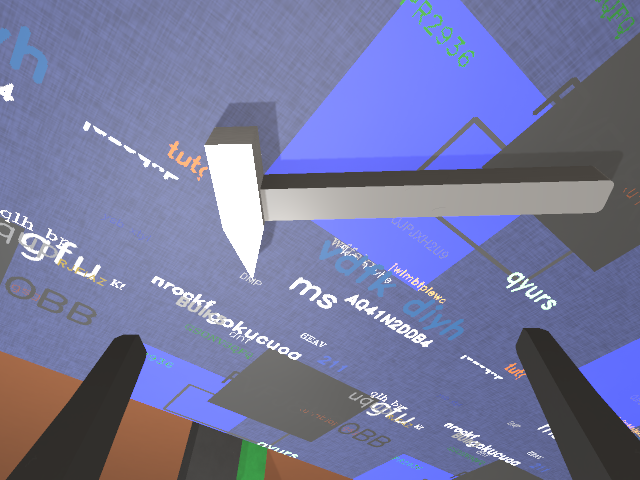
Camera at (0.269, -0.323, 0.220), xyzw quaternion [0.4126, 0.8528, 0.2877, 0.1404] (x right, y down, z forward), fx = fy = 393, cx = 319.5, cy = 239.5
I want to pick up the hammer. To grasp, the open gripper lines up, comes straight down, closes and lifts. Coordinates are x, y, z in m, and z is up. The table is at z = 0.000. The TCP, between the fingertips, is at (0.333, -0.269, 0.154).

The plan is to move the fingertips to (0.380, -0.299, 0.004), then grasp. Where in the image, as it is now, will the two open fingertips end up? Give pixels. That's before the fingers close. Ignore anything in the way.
(155, 157) and (319, 153)

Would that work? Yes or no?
Yes
